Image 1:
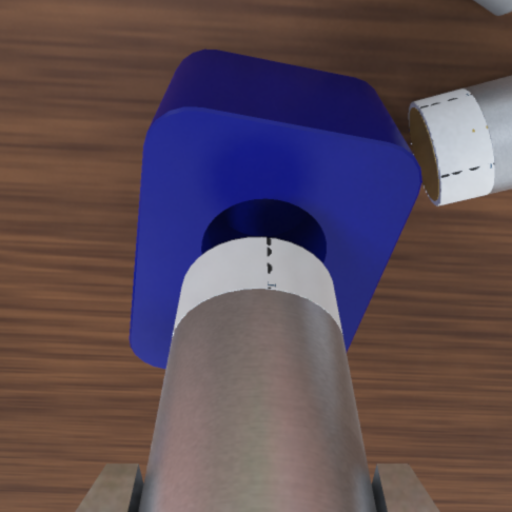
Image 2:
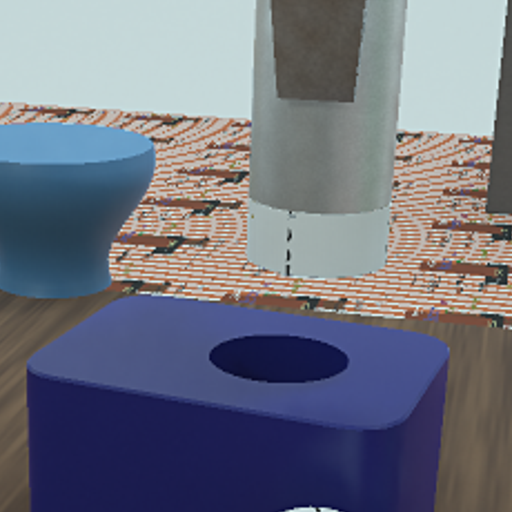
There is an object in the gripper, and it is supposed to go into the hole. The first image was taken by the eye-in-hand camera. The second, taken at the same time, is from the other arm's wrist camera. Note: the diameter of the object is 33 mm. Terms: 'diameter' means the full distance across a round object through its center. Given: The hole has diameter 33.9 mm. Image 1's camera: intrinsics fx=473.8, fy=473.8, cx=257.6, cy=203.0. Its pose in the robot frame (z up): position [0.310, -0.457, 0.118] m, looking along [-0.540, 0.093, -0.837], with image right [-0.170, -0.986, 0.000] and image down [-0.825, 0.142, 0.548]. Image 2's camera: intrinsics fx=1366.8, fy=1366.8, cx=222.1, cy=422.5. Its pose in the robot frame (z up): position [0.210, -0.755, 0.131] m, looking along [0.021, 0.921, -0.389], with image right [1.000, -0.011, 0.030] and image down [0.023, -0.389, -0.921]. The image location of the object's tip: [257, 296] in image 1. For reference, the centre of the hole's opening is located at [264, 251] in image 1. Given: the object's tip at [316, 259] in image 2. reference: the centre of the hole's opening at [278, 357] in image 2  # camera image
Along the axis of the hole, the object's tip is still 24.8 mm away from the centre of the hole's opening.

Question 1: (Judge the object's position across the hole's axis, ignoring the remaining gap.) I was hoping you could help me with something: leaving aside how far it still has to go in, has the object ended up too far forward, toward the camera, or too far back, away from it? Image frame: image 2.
back

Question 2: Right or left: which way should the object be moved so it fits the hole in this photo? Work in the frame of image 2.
left

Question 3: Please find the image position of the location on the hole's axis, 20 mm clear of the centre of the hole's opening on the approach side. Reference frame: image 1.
[264, 305]

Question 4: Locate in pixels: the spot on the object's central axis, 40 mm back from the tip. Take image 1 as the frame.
[257, 490]

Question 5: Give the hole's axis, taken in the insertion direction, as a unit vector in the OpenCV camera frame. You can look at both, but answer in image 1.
[0.00, -0.55, 0.84]

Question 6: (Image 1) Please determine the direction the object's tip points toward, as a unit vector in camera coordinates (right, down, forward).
[0.00, -0.55, 0.84]

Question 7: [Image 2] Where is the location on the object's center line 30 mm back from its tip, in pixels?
[323, 130]

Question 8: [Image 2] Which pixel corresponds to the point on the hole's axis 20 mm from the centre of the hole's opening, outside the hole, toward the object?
[282, 278]

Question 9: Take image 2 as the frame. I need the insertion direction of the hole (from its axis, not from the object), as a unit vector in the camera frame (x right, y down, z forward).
[-0.03, 0.92, 0.39]

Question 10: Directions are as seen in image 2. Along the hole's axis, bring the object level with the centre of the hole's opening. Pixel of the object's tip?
[310, 358]

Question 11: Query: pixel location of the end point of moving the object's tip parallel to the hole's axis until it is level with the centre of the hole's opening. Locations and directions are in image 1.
[257, 229]

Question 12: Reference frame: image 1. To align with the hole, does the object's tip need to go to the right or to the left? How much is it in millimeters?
Right, 2 mm

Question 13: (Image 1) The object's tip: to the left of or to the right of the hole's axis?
Left
